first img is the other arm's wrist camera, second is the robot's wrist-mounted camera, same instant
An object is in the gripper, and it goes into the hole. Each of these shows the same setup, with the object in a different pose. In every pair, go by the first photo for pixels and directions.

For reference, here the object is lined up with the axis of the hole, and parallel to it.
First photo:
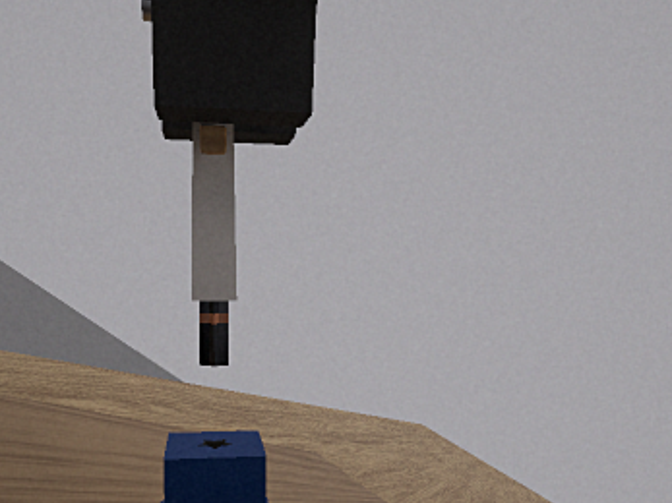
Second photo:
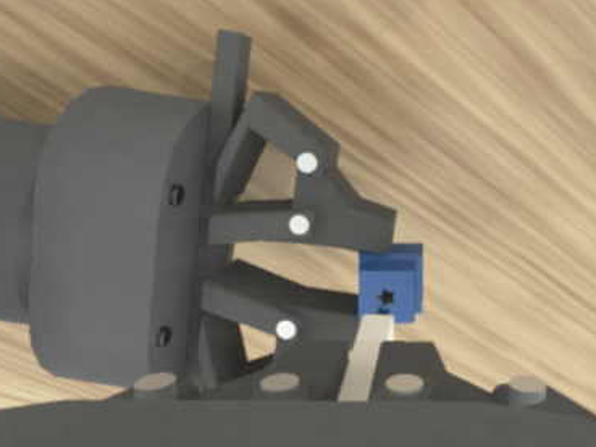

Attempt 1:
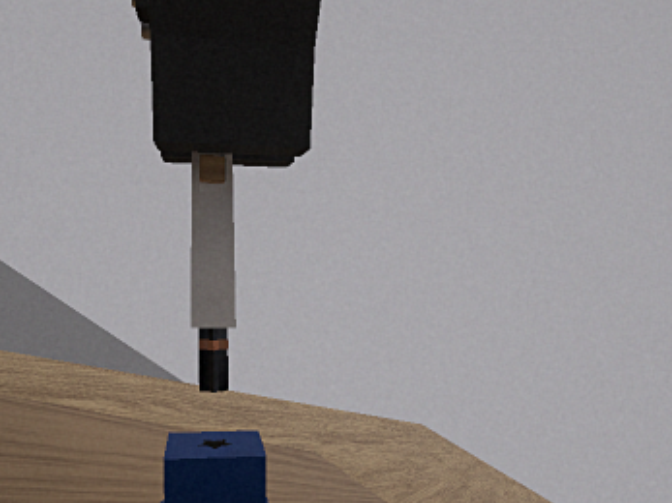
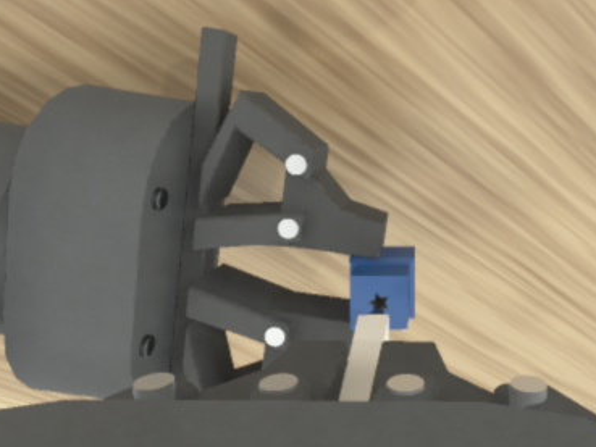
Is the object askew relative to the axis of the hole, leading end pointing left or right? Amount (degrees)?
0°
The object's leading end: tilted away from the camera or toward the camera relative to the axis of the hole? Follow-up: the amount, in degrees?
0°
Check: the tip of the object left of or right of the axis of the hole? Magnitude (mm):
0.1 mm left
